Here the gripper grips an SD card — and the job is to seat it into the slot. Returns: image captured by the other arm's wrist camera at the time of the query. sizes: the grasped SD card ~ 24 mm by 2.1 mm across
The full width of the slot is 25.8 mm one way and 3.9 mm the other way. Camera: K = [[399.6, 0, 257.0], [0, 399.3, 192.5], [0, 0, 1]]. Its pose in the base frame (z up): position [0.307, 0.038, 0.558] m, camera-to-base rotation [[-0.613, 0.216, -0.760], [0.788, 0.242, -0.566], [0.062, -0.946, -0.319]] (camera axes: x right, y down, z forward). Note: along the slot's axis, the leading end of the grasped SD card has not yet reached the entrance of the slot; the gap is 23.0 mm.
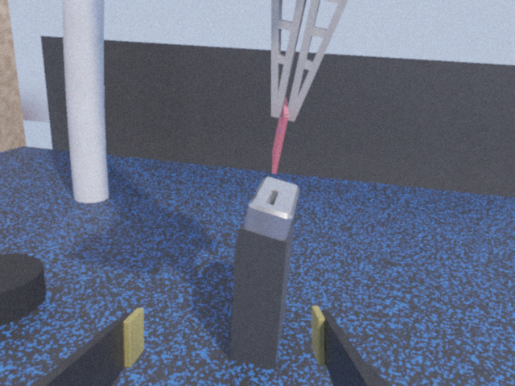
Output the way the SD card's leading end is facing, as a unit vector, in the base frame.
[-0.15, -0.24, -0.96]
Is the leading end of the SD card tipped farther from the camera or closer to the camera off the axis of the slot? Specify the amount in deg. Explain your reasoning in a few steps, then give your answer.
If it were straight, the SD card would be seen about 75° from end-on
It's seen about 61° from end-on
Its tail end leans 75 - 61 = 14° closer to the camera, so its leading end points farther from the camera
Final answer: Farther, 14 deg
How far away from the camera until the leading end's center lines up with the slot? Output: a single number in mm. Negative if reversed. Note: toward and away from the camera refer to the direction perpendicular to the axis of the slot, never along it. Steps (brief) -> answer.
Leading end at (274, 162), slot at (273, 196)
Gap along the axis ≈ 23.0 mm
Pushed straight in, it lands at (263, 200)
Its miss has a component of 6.6 px closer to the camera
Scale that way ≈ 0.61 px/mm
Offset = 6.6 / 0.61 = 10.8 mm
Final answer: 10.8
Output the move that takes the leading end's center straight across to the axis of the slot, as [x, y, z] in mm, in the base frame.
[-11.6, -1.7, -0.8]
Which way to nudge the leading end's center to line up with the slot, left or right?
Right
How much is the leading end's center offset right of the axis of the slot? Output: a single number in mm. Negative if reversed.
-4.6
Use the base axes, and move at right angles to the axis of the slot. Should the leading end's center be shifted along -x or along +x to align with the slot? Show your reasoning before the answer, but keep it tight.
Move right ≈ 4.6 mm, along [-0.51, 0.84, -0.18]
Move farther from the camera ≈ 10.8 mm, along [-0.86, -0.52, 0.01]
x: 4.6 × -0.51 + 10.8 × -0.86 = -11.6 mm
Final answer: -x
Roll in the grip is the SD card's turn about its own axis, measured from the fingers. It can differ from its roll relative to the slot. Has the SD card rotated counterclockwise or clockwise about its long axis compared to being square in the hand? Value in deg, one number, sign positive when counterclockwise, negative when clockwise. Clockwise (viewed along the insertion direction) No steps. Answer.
10
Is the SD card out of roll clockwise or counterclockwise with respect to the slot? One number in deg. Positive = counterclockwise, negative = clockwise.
11
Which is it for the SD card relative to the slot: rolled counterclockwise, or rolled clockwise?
Counterclockwise
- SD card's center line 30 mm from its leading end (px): (285, 110)
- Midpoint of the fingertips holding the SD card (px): (283, 117)
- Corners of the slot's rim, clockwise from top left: (272, 189), (279, 191), (273, 205), (266, 203)
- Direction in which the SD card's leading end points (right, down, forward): [-0.16, 0.82, 0.55]
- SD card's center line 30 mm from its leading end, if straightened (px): (289, 107)
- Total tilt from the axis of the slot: 14 deg
